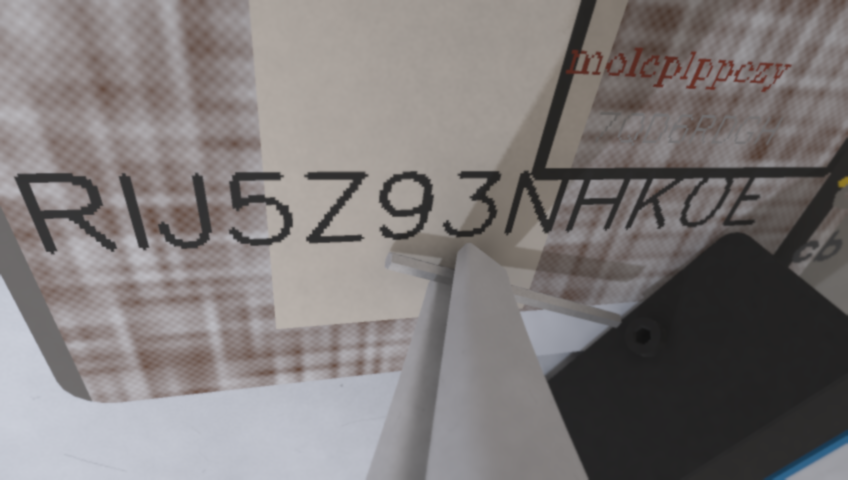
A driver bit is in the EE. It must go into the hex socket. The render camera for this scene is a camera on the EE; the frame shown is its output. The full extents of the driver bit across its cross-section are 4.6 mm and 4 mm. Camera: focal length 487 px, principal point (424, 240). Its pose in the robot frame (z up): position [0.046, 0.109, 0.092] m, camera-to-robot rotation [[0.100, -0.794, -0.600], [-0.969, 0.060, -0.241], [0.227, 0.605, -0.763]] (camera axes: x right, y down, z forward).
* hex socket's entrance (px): (642, 335)
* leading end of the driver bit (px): (616, 320)
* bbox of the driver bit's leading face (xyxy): [611, 313, 621, 327]
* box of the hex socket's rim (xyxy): [634, 327, 649, 343]
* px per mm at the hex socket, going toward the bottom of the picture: 3.3
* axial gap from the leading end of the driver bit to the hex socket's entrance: 10.0 mm
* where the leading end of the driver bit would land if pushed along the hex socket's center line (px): (634, 330)
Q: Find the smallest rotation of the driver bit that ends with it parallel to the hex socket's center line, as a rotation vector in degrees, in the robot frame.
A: [4, -3, -14]
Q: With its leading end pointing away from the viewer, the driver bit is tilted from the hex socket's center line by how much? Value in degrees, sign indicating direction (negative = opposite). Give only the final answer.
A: -10
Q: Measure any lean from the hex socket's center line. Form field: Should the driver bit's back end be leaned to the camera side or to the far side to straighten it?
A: The back end should be leaned 10° to the camera side.
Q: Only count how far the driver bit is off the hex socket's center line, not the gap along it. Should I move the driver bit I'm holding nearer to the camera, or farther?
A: I should move it nearer.
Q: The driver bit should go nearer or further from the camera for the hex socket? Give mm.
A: Nearer, 3.0 mm.
